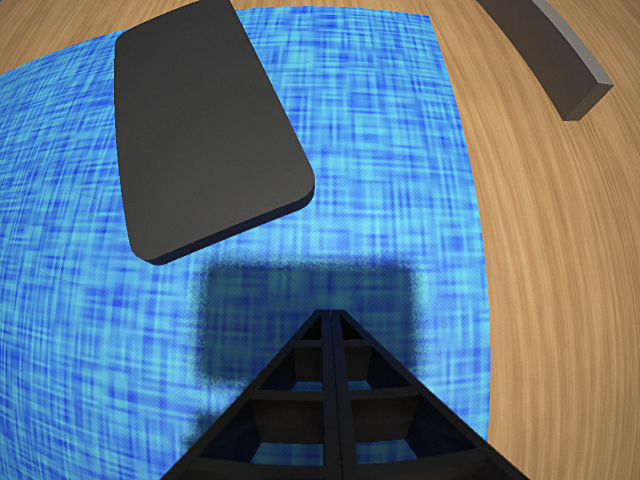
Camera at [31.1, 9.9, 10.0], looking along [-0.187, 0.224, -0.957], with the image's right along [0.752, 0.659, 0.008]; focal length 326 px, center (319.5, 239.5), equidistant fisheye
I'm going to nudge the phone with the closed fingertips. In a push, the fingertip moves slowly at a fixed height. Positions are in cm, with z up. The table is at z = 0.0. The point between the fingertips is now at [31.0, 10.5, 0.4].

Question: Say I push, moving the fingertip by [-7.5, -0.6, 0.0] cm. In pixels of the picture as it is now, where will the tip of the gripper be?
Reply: [159, 185]

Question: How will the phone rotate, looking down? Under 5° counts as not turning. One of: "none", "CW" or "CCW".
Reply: CW

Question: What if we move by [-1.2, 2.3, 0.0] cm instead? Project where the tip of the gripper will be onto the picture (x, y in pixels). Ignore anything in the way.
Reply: [348, 237]

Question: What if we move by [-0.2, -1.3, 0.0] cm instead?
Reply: [295, 350]

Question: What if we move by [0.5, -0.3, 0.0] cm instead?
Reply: [336, 337]
